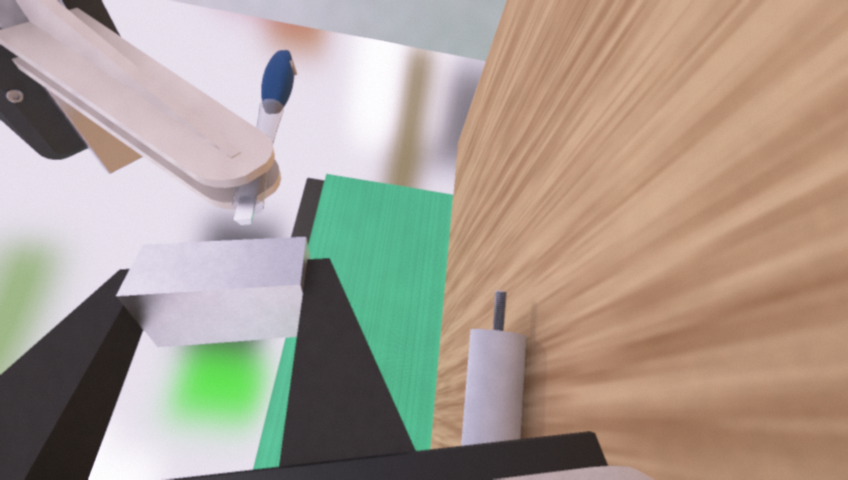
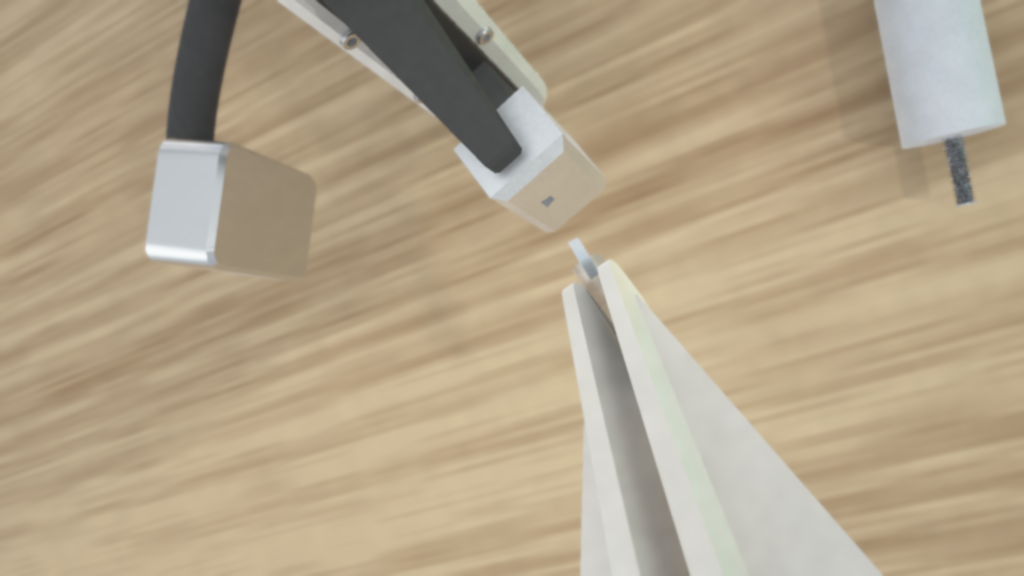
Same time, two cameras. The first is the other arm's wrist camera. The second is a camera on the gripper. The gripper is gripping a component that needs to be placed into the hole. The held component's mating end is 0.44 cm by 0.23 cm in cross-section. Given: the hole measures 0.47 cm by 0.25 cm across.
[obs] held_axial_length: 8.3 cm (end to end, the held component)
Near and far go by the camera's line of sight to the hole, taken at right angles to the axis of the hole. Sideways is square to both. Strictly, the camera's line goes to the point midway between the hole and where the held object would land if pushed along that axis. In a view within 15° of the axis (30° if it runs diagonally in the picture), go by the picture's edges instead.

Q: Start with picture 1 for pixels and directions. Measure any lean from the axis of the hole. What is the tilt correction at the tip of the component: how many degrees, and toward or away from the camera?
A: 7° toward the camera
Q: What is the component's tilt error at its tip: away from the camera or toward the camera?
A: The tip is off by 7° away from the camera.
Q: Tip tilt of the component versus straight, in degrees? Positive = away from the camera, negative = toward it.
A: +7°
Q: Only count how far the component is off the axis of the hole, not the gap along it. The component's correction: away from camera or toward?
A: Away from the camera.
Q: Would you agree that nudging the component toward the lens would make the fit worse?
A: Yes
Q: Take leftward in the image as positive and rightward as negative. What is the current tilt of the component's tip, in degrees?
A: -2°
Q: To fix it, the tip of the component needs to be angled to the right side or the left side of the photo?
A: It needs to be angled to the left side.
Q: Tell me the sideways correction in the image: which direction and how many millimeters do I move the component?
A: Left, 0.8 mm
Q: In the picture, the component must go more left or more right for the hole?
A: More left
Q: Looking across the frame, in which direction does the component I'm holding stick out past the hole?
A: To the right.
